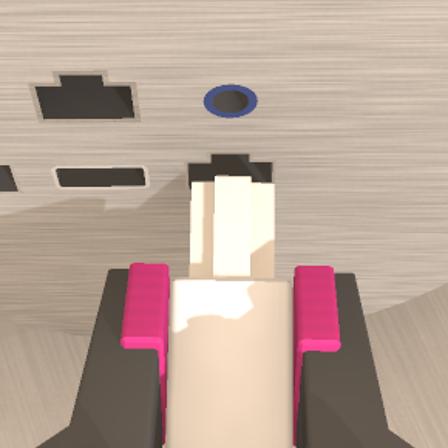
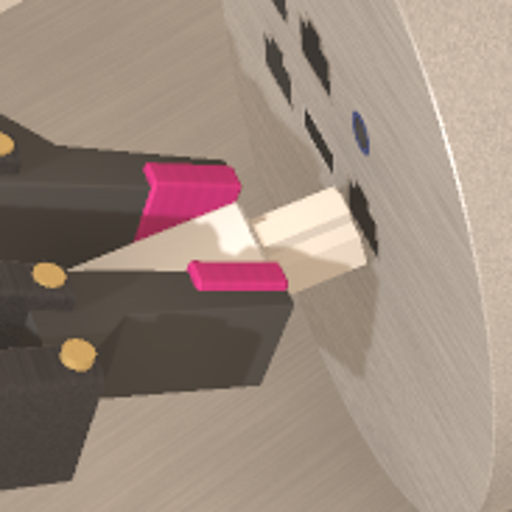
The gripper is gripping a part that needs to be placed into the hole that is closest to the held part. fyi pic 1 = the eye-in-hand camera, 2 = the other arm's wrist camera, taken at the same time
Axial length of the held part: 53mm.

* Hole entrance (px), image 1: (230, 175)
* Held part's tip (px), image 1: (232, 190)
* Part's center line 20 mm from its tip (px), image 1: (231, 325)
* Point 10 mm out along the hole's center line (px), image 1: (231, 237)
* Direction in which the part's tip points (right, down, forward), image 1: [0.01, -0.97, 0.23]
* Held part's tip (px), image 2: (351, 224)
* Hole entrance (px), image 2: (362, 216)
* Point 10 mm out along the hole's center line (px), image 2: (303, 234)
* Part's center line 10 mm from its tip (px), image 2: (293, 248)
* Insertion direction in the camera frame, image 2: [0.91, -0.32, 0.25]
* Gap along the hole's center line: 2.0 mm
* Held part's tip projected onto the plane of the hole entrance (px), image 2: (363, 220)
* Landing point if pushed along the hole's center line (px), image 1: (232, 178)

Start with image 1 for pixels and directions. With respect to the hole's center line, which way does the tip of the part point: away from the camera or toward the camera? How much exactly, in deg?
10° toward

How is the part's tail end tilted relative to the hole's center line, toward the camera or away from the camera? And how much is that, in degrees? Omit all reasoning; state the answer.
10° away

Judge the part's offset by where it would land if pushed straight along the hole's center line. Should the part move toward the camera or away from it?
toward

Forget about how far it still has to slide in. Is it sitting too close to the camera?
No
